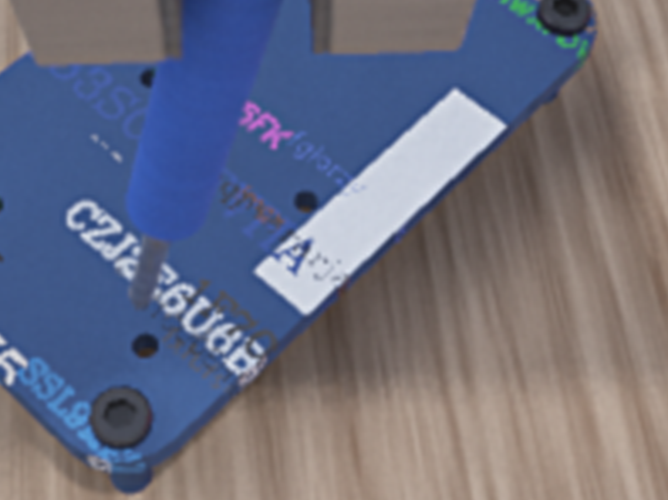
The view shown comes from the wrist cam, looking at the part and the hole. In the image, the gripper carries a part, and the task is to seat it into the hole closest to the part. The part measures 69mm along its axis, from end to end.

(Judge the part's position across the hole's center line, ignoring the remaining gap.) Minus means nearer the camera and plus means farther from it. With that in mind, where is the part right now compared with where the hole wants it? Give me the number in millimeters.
+0.7 mm

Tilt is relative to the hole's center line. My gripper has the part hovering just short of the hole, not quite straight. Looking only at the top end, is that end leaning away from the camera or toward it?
Toward the camera.

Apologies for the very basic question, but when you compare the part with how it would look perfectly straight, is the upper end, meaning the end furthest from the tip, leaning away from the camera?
No

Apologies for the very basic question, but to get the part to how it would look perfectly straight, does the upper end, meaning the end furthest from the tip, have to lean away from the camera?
Yes

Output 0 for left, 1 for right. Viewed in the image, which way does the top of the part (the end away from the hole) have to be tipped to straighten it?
0

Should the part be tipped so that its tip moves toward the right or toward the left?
Its tip should move toward the right.

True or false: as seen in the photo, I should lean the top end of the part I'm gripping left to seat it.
True
